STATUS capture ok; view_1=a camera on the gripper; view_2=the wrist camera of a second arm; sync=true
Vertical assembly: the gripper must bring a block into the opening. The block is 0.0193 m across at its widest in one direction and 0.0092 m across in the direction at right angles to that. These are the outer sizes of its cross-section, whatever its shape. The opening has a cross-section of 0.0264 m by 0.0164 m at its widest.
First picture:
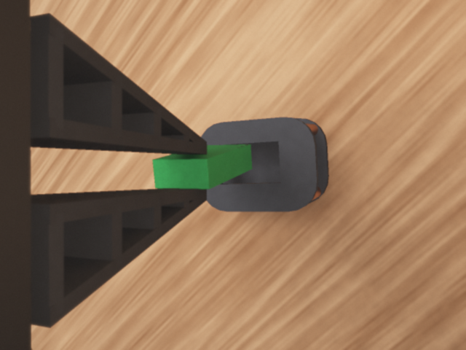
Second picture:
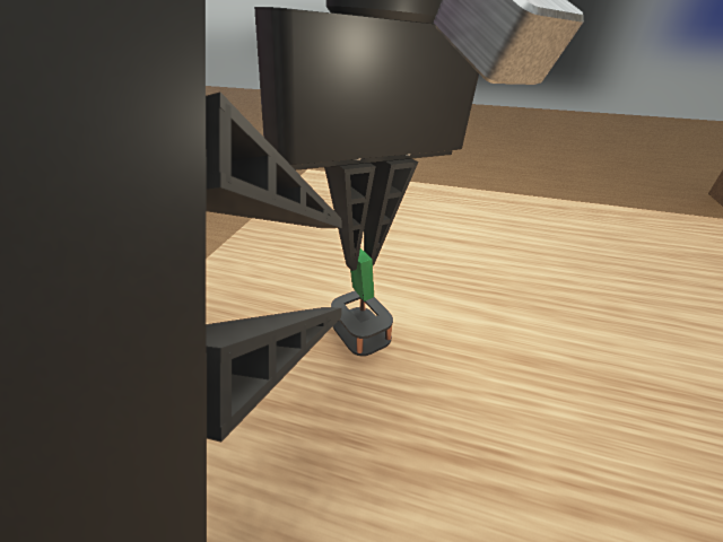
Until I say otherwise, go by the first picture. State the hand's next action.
Tilt the block's back end 5° up in the image, pivoting on its tip. Roll it 2° counterclockwise, as seen from its back end. Shift the block 4 mm down in the image. Then guide it straight in.
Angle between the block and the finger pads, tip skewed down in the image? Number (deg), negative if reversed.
-10
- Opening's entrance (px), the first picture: (248, 163)
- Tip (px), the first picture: (227, 156)
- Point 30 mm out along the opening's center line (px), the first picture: (216, 169)
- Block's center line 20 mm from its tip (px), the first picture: (204, 165)
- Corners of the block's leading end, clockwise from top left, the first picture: (204, 145), (250, 144), (252, 168), (205, 168)
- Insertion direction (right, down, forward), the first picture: [0.40, -0.09, 0.91]
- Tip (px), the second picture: (363, 292)
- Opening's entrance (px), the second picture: (361, 309)
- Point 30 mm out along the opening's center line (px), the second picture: (361, 278)
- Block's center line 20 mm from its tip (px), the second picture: (361, 272)
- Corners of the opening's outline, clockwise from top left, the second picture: (343, 302), (361, 296), (378, 315), (360, 322)
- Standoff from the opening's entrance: 14 mm
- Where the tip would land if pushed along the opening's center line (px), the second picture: (363, 305)
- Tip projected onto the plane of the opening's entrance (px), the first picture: (241, 155)
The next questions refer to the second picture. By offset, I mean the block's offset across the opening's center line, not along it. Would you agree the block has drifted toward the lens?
No
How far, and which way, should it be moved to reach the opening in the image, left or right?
2 mm left
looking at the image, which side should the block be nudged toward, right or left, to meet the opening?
left
